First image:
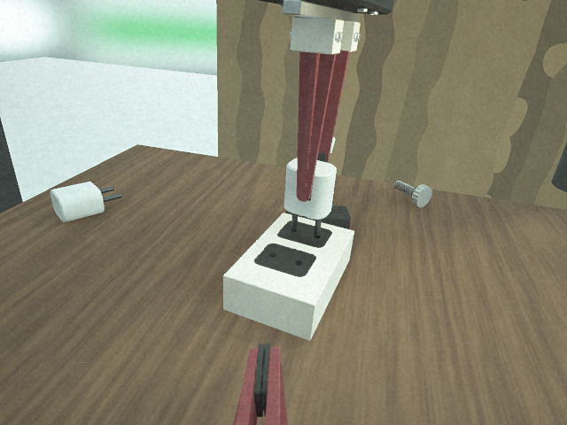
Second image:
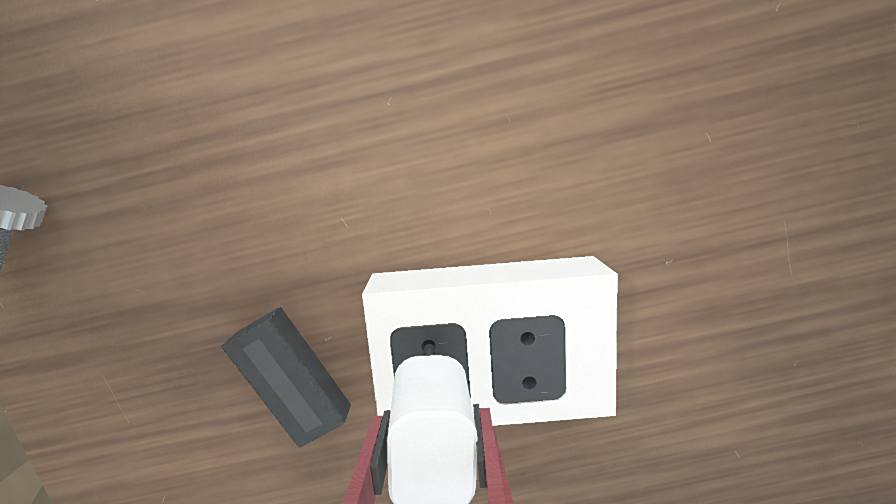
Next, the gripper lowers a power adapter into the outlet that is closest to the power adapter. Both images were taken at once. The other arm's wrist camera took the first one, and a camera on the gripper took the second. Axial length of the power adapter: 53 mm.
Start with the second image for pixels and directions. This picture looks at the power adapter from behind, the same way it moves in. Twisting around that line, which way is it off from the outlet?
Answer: Clockwise.
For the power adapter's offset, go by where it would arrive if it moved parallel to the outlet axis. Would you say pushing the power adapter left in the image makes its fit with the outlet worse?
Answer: Yes
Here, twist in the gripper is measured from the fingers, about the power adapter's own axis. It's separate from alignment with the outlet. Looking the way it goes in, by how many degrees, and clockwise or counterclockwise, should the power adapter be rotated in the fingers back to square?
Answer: It should be rotated 6° counterclockwise back to square.
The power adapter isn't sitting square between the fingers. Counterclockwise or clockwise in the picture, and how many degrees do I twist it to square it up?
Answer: Counterclockwise, 6°
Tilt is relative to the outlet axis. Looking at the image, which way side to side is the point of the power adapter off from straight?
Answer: Left
